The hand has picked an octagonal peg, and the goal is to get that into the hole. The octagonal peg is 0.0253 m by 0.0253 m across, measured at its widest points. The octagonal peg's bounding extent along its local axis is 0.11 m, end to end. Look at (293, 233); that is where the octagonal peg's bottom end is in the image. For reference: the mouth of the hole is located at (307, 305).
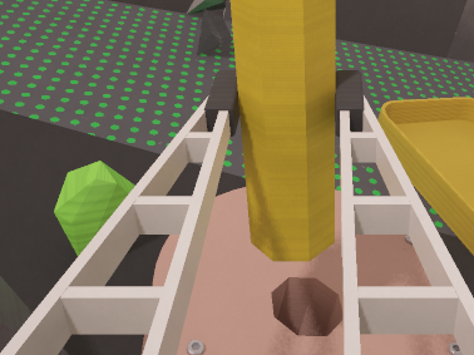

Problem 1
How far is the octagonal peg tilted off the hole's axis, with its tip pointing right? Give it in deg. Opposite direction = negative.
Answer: 13

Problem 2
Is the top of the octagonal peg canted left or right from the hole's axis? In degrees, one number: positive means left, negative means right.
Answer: 13

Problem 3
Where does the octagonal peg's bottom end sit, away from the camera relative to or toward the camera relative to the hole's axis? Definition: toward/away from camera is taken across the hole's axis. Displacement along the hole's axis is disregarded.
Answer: toward

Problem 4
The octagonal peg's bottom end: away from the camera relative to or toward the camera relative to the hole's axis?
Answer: toward

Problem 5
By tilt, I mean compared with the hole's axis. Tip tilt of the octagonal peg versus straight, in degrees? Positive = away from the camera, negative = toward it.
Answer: +5°

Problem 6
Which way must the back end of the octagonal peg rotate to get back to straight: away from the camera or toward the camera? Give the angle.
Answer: Away from the camera, 5°

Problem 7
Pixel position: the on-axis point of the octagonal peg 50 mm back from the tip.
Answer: (288, 95)

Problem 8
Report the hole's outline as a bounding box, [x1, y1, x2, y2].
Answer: [271, 277, 343, 336]

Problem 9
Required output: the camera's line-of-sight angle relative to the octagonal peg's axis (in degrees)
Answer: 46 degrees

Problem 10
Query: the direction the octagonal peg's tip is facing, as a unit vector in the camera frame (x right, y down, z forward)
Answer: [0.00, 0.88, 0.47]

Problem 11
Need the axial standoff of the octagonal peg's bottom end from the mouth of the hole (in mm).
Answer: 43.6 mm

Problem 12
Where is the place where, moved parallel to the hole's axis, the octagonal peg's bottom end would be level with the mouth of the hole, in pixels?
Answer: (266, 331)
